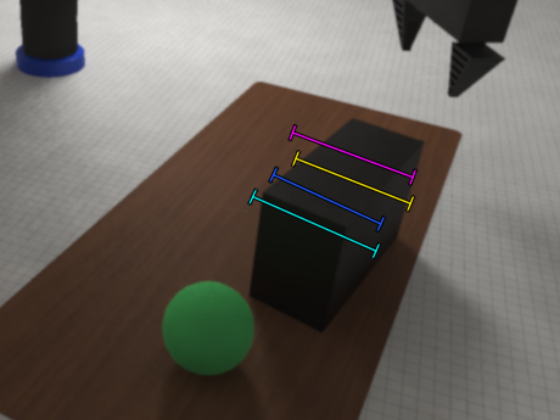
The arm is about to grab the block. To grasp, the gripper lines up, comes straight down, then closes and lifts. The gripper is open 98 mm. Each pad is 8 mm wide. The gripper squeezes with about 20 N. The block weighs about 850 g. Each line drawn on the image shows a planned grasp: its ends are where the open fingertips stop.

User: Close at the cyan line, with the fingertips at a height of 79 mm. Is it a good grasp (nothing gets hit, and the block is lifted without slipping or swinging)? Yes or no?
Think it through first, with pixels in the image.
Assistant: Open fingertips: [252, 196] and [375, 251]
Way in: clear.
The fingers overlap it by 18 mm from their tips.
Width at the pads: 63 mm
Once gripped, the pads press on it head-on.
Weight: about 850 g
Center of mass: [338, 217], 62 mm horizontally from the middle of where it's gripped
That's more twist than the pads can resist.
Answer: No
